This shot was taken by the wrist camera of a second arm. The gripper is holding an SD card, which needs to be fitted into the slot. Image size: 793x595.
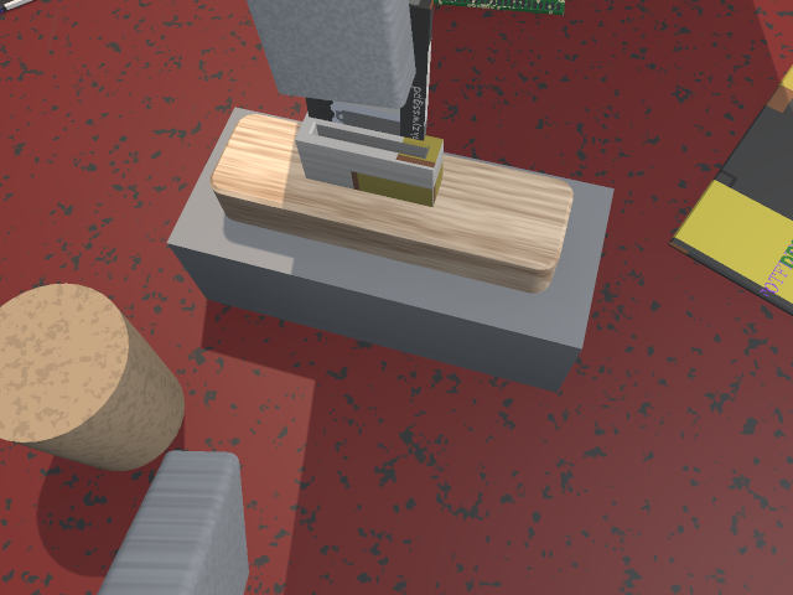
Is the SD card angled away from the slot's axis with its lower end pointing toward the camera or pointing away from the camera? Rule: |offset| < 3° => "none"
none

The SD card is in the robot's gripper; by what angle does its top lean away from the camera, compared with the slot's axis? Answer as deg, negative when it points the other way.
+1

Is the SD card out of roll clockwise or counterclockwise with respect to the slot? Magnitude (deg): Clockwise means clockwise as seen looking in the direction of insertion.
counterclockwise, 2°

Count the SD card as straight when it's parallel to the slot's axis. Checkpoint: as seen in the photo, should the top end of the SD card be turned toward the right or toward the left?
left
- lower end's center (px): [367, 125]
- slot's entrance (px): [368, 139]
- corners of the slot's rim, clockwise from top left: [315, 122], [427, 146], [424, 157], [311, 132]
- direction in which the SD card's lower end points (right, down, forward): [0.00, 0.45, 0.90]
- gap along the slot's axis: 4.4 mm
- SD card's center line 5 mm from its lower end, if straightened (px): [364, 108]
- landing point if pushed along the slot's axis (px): [368, 139]
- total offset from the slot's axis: 0.0 mm
